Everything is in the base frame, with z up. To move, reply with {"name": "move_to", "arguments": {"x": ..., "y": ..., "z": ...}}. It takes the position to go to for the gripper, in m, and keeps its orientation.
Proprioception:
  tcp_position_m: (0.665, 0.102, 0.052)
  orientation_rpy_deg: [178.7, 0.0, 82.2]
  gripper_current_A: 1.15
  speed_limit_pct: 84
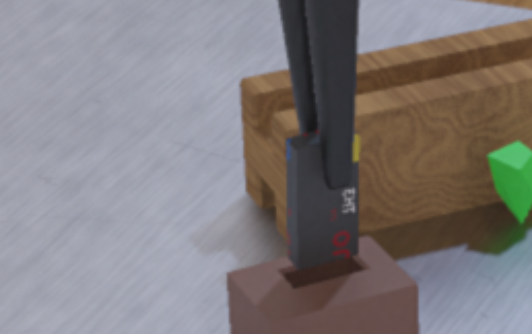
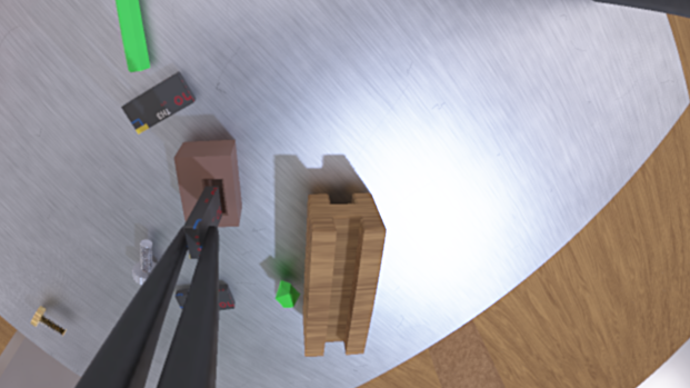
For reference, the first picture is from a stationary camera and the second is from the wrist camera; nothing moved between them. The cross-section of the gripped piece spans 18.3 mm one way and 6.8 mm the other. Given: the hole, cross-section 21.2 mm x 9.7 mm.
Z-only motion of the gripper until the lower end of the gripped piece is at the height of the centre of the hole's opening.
{"name": "move_to", "arguments": {"x": 0.665, "y": 0.102, "z": 0.048}}
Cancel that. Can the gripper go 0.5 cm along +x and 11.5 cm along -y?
{"name": "move_to", "arguments": {"x": 0.670, "y": -0.013, "z": 0.052}}
